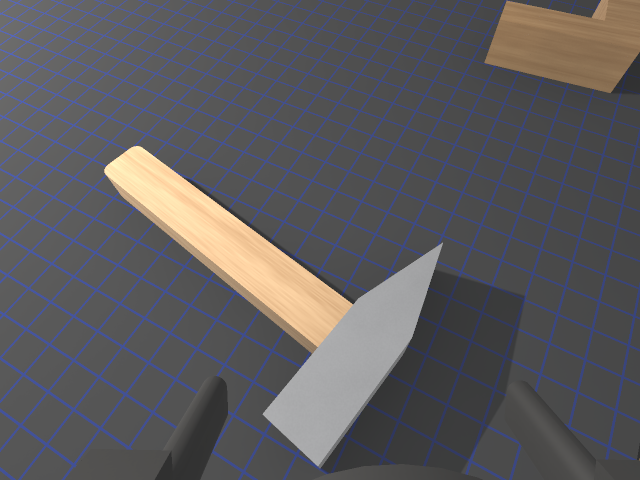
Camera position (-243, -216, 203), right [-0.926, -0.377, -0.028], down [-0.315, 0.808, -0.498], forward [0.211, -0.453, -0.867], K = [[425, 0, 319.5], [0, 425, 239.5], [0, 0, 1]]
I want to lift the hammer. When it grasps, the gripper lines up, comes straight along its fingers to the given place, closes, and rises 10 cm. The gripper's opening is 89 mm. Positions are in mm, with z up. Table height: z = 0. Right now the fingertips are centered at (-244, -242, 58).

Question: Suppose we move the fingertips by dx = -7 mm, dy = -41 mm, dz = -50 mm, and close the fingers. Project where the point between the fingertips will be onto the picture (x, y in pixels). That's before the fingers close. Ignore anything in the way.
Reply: (400, 338)

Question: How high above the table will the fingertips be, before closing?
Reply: 8 mm

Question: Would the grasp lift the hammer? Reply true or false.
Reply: false
